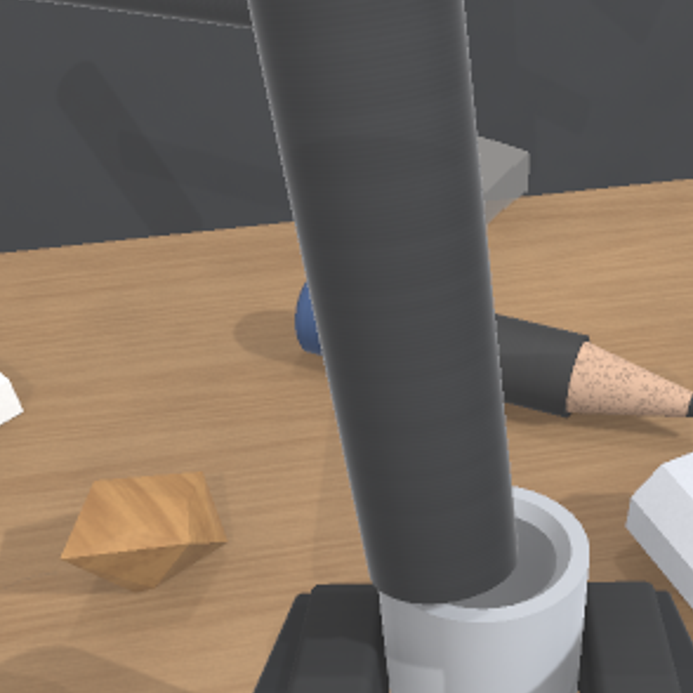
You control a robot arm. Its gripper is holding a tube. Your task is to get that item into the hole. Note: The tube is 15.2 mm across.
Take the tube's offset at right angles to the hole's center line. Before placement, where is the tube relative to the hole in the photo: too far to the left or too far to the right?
It's too far to the left.
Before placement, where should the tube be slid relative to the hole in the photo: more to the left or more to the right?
It should be slid more to the right.
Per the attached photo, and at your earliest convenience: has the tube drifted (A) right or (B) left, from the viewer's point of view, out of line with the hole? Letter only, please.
B
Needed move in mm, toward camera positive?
-4 mm
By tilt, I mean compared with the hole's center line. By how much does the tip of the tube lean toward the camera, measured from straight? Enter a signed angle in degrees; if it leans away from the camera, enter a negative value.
8.6°
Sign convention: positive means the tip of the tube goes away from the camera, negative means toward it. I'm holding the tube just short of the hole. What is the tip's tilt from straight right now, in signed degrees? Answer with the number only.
-8.6
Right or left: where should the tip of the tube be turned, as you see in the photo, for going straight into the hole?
left
